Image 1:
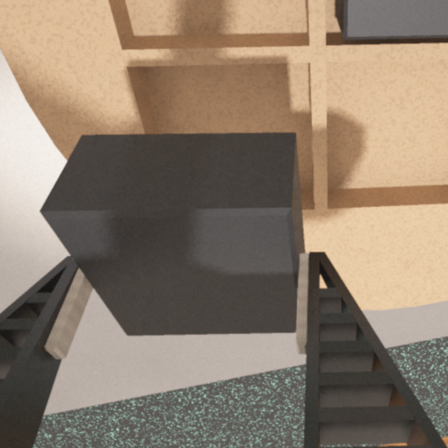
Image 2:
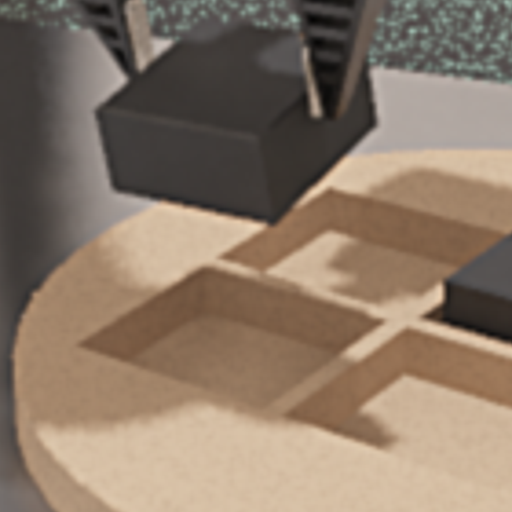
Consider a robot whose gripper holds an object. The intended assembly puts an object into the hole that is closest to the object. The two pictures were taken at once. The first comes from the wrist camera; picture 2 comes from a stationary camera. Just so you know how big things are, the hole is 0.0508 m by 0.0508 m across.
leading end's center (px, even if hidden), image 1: (211, 205)
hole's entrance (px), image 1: (231, 146)
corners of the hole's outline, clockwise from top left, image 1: (126, 66), (310, 62), (314, 209), (167, 215)
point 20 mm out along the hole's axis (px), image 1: (224, 179)
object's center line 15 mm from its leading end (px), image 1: (200, 254)
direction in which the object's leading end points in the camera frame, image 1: [-0.02, -0.76, 0.66]
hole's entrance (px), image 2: (231, 333)
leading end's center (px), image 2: (245, 162)
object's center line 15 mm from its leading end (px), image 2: (234, 104)
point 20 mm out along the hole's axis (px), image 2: (231, 254)
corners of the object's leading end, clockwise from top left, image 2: (118, 193), (219, 102), (373, 130), (274, 227)
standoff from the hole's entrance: 0.0406 m
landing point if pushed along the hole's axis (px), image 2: (245, 323)
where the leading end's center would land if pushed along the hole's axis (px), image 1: (229, 130)
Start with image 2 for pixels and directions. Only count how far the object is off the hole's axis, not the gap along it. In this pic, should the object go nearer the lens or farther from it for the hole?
Nearer
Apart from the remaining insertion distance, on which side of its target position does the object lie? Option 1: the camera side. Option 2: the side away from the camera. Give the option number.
2
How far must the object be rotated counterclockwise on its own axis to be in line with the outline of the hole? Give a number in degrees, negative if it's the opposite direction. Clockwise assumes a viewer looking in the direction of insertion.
-1
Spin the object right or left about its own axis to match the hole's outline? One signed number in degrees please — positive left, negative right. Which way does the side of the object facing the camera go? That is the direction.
1
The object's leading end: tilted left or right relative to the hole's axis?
right
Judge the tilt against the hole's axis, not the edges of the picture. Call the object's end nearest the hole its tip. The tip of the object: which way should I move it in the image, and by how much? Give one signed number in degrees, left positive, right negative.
9°
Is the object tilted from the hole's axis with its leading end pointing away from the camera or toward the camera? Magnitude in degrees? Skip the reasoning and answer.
7 deg away
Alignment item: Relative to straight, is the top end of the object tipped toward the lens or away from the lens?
The top end is tipped 7° toward the lens.
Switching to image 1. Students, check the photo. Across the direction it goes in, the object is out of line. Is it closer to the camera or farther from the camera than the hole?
Closer
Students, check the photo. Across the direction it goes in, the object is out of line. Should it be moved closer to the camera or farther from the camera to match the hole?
Farther
